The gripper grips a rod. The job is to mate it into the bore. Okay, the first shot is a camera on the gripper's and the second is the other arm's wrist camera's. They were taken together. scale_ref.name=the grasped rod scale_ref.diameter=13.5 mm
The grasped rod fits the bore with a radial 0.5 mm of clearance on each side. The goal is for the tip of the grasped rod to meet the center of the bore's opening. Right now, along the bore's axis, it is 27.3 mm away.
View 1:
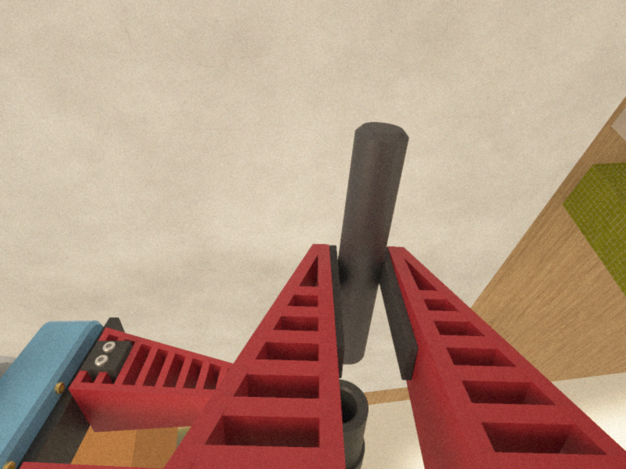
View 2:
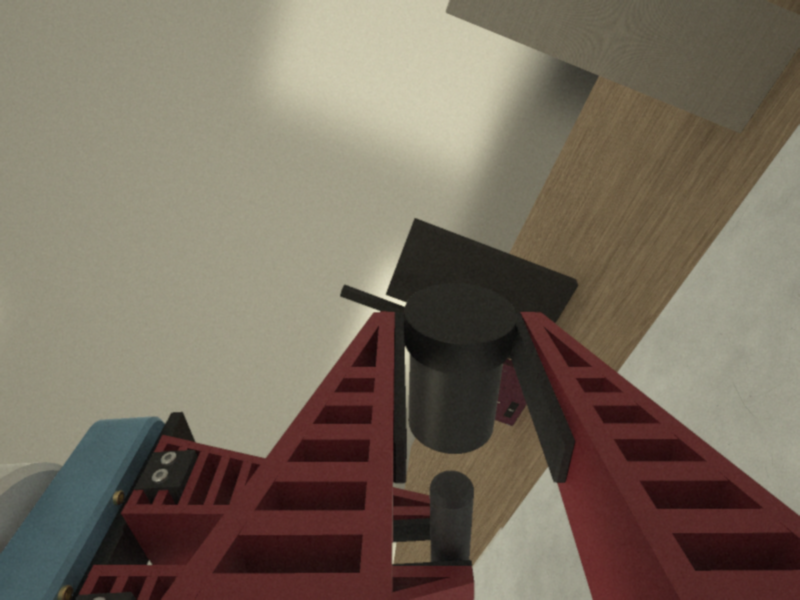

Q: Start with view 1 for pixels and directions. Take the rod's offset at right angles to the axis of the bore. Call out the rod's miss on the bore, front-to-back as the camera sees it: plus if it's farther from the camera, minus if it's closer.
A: +2.1 mm
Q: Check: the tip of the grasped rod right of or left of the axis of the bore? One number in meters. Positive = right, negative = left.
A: 0.0001
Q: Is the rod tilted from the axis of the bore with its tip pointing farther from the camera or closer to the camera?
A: Closer
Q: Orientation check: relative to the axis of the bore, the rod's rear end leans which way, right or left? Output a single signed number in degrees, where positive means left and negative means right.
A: -2
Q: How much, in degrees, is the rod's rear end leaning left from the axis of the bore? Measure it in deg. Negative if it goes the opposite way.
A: -2
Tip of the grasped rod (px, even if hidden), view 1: [344, 352]
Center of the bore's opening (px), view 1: [338, 404]
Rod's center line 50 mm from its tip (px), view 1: [365, 229]
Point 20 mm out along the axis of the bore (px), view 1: [342, 370]
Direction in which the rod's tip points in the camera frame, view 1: [-0.08, 0.86, 0.51]
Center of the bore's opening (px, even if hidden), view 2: [450, 421]
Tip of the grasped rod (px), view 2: [451, 485]
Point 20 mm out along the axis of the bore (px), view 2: [446, 470]
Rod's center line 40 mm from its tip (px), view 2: [449, 556]
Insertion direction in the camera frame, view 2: [0.01, -0.85, -0.53]
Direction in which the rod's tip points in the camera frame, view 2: [-0.04, -0.82, -0.56]
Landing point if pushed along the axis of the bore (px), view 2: [458, 420]
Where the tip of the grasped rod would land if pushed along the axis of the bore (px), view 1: [339, 399]
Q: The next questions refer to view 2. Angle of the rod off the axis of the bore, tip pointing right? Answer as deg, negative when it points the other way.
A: -2
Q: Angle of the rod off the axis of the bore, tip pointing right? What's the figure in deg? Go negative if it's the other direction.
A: -2
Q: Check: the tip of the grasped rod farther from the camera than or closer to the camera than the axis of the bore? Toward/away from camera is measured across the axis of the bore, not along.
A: Farther
